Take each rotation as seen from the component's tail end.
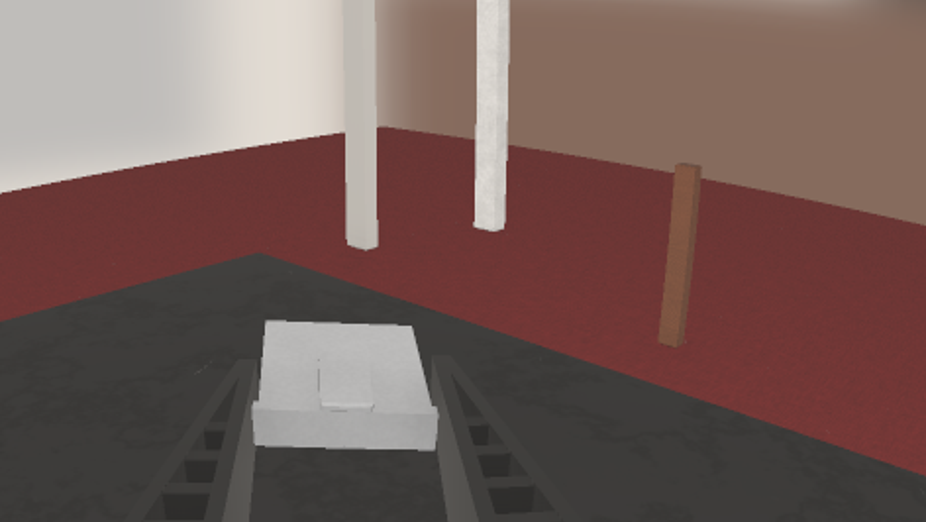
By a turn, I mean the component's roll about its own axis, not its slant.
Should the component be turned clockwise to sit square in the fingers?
no

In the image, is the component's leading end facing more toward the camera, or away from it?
away

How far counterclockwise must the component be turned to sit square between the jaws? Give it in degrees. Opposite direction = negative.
4
